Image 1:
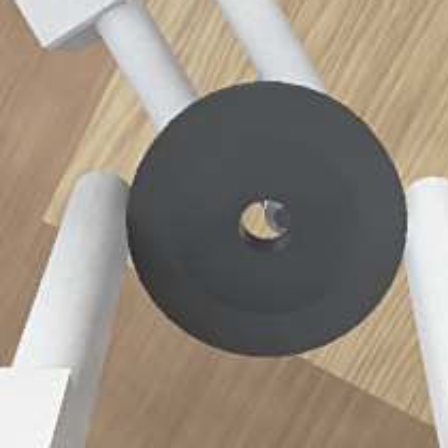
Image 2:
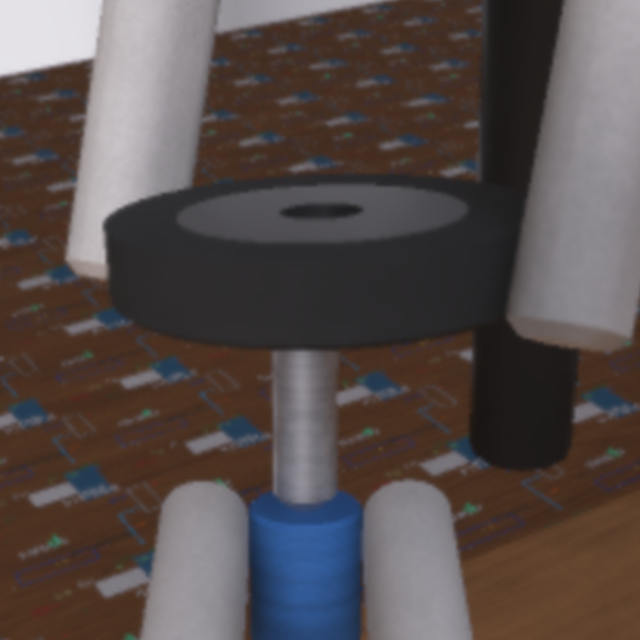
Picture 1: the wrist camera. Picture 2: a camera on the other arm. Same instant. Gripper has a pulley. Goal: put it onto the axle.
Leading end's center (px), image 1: (266, 213)
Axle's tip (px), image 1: (285, 217)
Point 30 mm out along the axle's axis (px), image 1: (288, 276)
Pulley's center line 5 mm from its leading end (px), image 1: (266, 220)
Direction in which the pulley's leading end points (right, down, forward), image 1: [0.02, -0.23, 0.97]
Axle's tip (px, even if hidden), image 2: (304, 305)
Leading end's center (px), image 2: (323, 289)
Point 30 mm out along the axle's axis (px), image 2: (303, 38)
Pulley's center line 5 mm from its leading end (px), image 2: (322, 247)
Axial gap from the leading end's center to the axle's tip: 3 mm
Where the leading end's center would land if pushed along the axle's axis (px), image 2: (323, 311)
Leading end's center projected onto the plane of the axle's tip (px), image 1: (266, 209)

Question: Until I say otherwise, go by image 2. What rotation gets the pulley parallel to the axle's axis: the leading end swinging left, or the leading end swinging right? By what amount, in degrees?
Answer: Left, 1°

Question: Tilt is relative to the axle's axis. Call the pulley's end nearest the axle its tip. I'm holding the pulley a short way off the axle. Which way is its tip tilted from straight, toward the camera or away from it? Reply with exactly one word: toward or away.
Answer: away

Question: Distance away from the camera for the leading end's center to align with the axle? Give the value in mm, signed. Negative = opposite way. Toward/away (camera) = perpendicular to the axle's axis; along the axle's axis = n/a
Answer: 3

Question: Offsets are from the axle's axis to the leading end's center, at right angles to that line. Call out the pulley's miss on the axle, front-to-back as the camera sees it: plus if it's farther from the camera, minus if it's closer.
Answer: -3 mm

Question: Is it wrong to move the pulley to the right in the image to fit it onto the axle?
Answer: Yes
